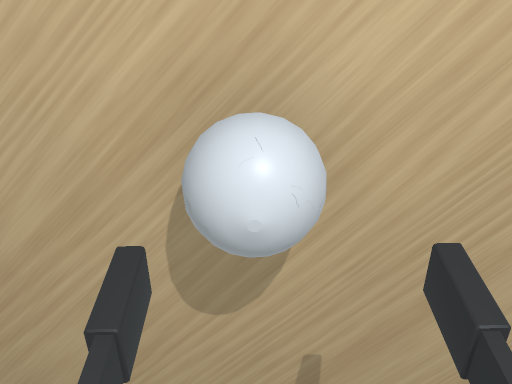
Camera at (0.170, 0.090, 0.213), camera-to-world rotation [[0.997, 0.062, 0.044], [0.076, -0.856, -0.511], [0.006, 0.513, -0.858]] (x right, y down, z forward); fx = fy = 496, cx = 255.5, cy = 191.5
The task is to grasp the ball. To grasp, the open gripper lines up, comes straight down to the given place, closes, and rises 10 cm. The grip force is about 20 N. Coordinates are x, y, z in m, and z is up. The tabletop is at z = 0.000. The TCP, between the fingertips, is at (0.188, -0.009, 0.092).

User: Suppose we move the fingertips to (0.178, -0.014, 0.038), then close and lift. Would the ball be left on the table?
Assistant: No.

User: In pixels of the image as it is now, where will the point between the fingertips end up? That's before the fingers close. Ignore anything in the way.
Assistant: (254, 190)
